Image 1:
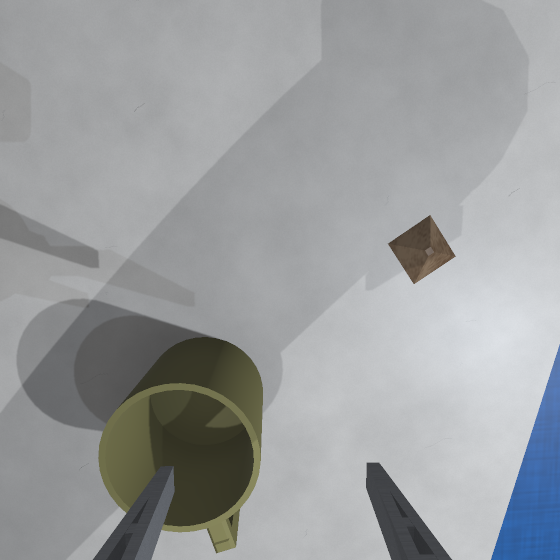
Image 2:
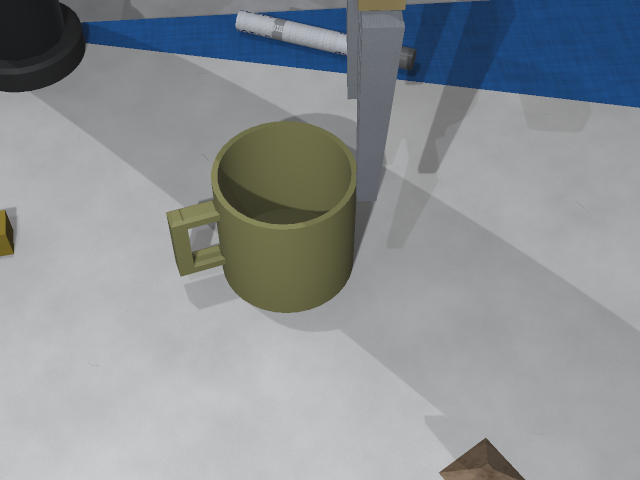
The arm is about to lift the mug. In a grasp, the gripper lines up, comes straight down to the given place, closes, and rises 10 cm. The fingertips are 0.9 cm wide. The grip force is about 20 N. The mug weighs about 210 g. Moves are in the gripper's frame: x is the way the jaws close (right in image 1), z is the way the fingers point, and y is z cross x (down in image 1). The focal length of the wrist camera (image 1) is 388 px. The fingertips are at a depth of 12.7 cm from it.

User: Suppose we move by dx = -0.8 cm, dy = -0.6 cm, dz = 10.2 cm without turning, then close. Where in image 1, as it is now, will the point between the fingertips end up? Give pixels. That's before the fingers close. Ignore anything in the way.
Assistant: [256, 355]

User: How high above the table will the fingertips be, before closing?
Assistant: 4.7 cm

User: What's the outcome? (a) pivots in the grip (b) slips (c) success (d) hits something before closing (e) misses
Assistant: d
